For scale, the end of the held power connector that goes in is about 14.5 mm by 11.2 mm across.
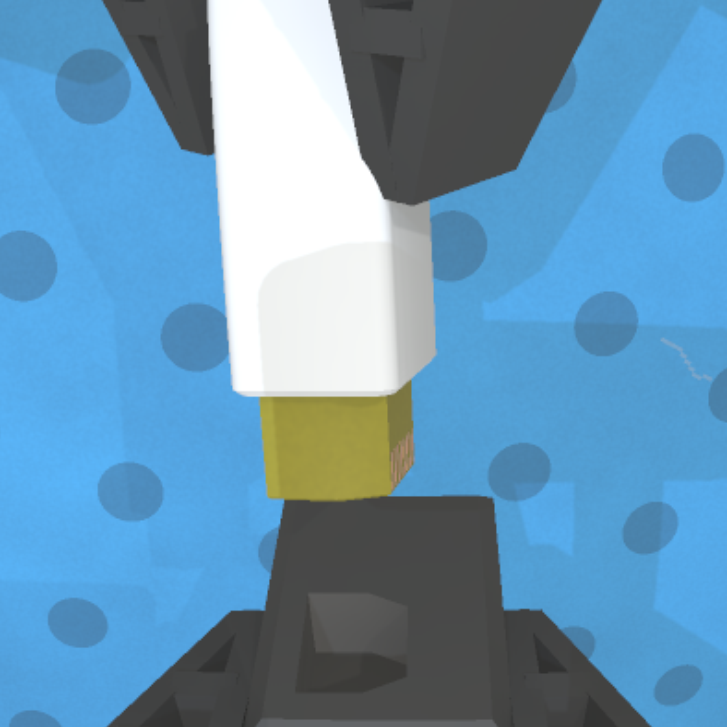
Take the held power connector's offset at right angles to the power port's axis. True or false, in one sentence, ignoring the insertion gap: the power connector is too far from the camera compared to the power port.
True, it is too far from the camera.
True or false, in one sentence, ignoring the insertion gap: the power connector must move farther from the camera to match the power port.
False, it must not move farther from the camera.
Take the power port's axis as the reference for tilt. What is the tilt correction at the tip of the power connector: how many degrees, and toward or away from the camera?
21° away from the camera
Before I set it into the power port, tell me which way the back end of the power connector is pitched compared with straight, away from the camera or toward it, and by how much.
Away from the camera by 21°
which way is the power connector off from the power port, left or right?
right
